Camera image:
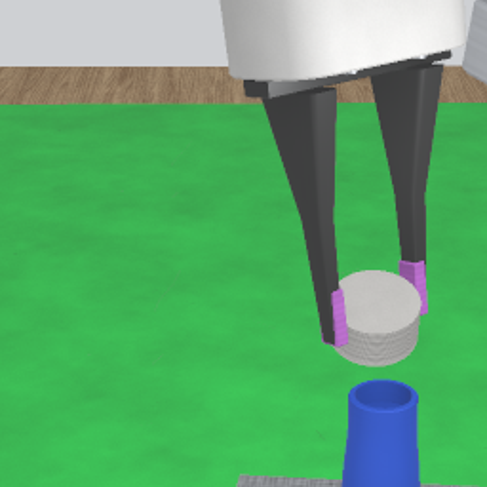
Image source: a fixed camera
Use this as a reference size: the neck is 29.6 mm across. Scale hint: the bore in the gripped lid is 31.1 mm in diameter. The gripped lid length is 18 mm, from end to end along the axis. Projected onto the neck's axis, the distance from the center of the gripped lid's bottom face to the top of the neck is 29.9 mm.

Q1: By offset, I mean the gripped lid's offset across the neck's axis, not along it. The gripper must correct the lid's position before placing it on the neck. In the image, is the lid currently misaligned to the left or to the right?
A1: To the left

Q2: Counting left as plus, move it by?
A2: -4.8 mm

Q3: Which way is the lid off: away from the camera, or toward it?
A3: toward

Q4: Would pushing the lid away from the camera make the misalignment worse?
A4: No

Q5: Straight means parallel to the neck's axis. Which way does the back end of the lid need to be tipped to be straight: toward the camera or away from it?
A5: The back end needs to be tipped away from the camera.

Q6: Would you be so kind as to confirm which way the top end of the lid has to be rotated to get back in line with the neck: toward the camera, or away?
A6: Away
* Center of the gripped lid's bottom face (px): (373, 334)
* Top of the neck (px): (383, 394)
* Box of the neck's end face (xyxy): [349, 379, 416, 410]
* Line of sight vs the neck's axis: 62.2°
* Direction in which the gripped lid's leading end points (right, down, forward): [-0.05, 0.58, 0.81]
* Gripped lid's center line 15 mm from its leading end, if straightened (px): (374, 300)
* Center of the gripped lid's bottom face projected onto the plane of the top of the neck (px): (371, 400)
